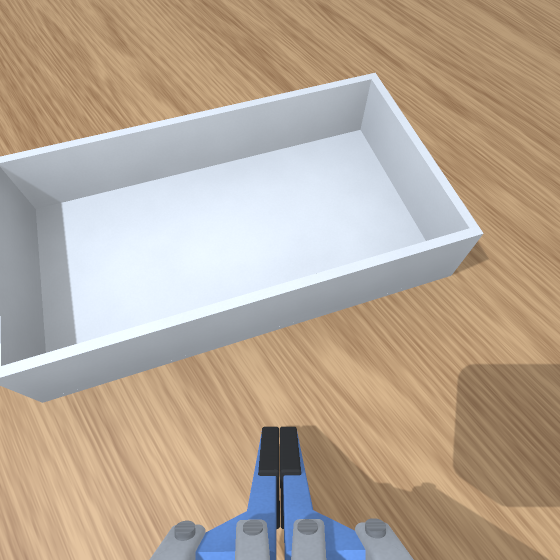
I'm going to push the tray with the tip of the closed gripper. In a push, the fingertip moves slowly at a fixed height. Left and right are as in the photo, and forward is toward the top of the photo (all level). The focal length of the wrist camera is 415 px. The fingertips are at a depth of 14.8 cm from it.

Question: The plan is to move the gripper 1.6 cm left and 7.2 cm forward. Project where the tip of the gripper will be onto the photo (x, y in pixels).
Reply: [244, 273]

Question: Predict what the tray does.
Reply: It slides along with almost no turn.
